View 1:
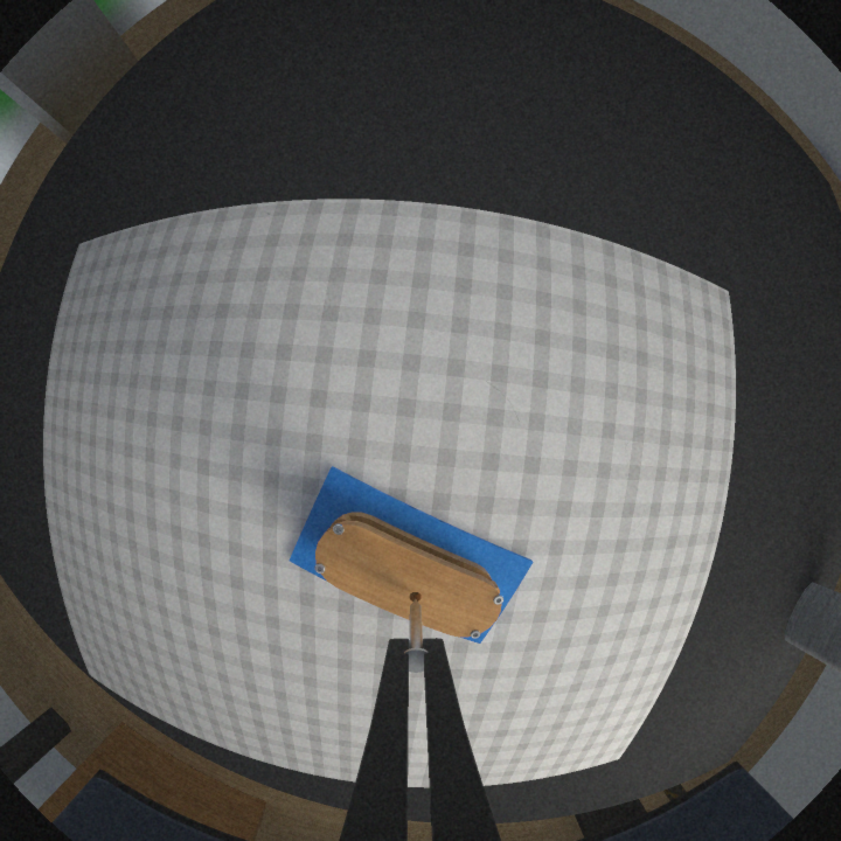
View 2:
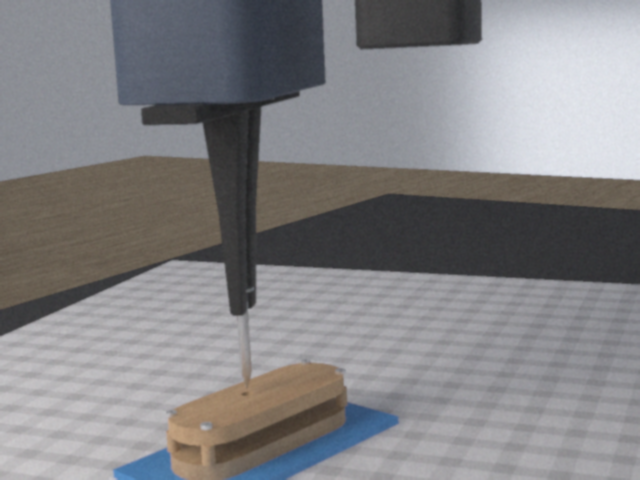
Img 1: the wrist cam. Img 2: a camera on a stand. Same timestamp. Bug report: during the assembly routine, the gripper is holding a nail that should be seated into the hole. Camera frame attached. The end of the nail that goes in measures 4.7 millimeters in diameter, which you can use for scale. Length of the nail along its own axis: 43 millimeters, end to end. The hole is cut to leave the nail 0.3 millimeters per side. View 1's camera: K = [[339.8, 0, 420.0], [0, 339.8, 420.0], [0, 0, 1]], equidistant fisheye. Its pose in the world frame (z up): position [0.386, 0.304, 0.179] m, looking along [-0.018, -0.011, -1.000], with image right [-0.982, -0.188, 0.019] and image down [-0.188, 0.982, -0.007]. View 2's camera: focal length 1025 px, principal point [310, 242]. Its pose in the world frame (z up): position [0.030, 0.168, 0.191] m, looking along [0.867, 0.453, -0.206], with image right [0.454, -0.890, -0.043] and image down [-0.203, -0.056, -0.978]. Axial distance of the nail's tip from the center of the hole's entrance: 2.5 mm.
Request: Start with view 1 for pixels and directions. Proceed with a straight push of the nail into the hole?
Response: Yes. It's lined up and straight, so slide it straight in.

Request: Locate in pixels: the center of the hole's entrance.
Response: [415, 596]

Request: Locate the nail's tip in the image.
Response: [415, 599]

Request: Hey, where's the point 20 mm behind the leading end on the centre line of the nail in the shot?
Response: [415, 624]

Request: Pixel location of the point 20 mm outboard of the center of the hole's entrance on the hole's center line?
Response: [415, 621]

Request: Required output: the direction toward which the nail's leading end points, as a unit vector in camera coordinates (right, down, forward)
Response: [-0.02, 0.01, 1.00]

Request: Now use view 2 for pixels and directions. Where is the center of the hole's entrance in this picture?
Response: [247, 393]

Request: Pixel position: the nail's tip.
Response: [247, 388]

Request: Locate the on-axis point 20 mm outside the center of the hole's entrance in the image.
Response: [244, 347]

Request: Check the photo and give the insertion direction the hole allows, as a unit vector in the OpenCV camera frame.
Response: [0.04, 0.98, 0.21]

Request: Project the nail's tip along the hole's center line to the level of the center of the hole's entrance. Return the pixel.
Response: [247, 394]

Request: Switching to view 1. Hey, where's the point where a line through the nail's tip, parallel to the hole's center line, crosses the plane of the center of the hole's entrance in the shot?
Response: [415, 596]
